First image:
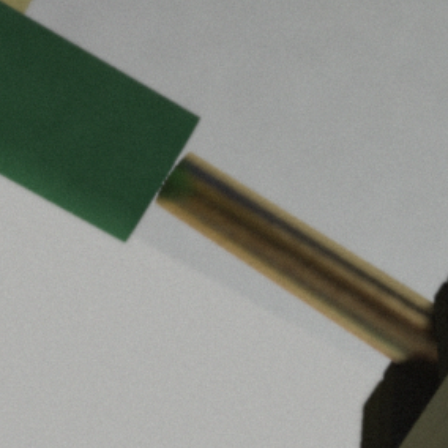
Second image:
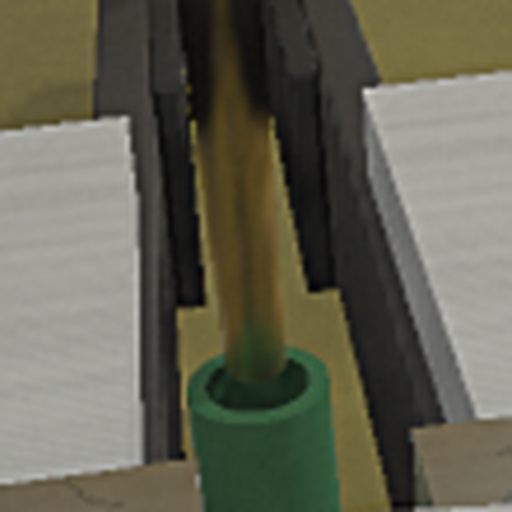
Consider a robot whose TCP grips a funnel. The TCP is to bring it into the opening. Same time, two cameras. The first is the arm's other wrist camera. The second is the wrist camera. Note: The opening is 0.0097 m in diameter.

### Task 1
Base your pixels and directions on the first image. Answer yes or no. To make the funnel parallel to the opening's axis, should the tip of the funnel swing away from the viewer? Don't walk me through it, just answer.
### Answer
no
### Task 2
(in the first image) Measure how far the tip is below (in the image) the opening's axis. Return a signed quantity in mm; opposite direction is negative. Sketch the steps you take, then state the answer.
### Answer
Tip at (173, 178), opening at (163, 180)
Gap along the axis ≈ 0.7 mm
Pushed straight in, it lands at (166, 173)
Its miss has a component of 7.1 px toward the top of the picture
Scale that way ≈ 10.9 px/mm
Offset = 7.1 / 10.9 = 0.7 mm
Answer: -0.7
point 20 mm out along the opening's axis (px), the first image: (352, 287)
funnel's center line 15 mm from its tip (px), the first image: (310, 265)
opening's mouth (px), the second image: (257, 382)
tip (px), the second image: (255, 360)
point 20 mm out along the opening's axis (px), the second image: (237, 185)
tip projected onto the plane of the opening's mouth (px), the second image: (256, 367)
